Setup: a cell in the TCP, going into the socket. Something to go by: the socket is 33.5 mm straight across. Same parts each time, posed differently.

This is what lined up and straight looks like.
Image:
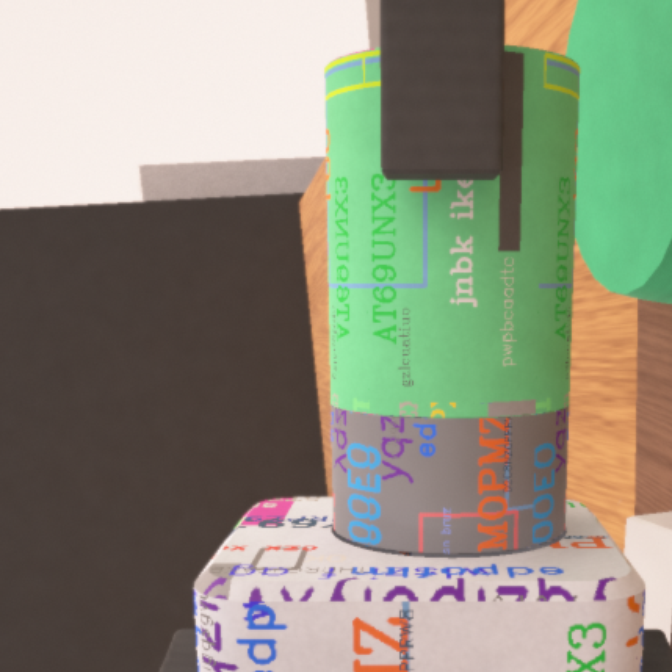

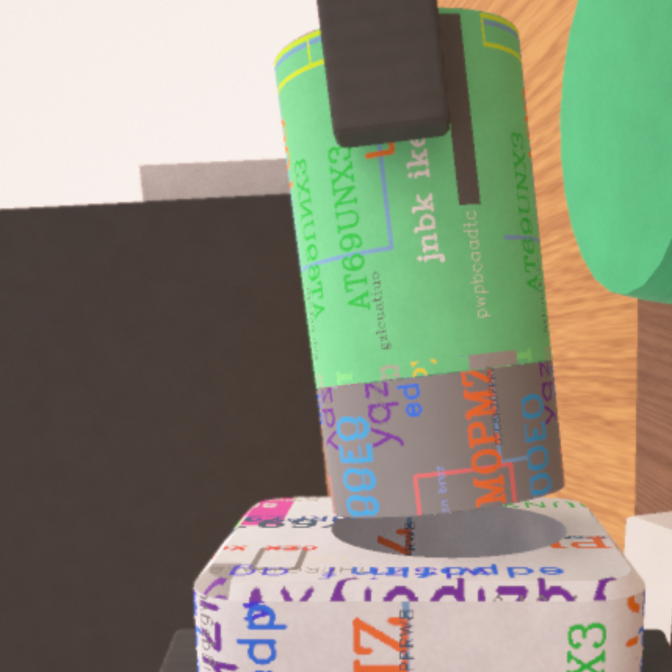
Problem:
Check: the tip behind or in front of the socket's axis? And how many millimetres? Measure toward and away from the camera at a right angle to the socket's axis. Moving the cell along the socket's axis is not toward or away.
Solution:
Behind, 0.1 mm
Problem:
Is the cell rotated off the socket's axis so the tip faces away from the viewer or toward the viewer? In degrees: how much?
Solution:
Toward, 5°
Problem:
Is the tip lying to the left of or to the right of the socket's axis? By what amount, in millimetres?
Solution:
0.0 mm
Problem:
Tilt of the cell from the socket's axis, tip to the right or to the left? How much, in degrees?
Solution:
Right, 7°

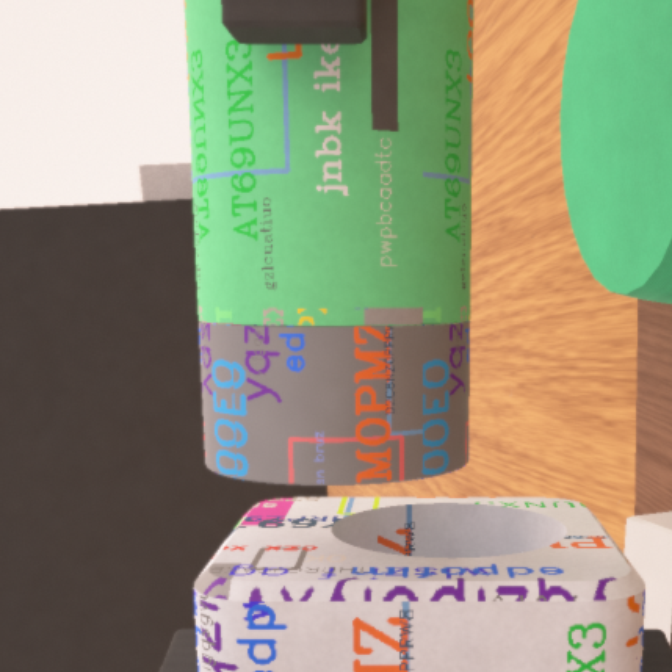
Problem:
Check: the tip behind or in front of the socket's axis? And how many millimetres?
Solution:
In front, 14.2 mm
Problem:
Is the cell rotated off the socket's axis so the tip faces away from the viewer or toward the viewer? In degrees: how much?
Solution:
0°
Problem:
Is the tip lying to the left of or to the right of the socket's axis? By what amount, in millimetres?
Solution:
Left, 14.7 mm
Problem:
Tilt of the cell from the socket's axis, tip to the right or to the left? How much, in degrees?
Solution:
0°
